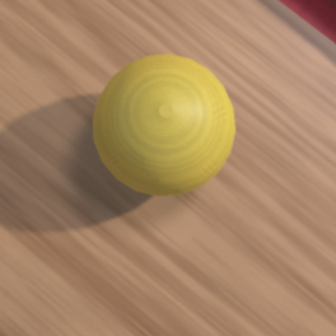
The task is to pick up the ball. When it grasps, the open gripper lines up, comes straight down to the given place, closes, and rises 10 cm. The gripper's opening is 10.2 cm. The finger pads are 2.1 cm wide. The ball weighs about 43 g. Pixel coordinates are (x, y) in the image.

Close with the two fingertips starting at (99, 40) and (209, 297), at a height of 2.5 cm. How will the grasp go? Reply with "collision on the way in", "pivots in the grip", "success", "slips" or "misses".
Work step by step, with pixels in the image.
Way in: clear.
The fingers overlap it by 2.7 cm from their tips.
Width at the pads: 5.0 cm
Once gripped, the pads press on it head-on.
Weight: about 43 g
Center of mass: (164, 125), 0.9 cm horizontally from the middle of where it's gripped
The pads can hold that.
Answer: success
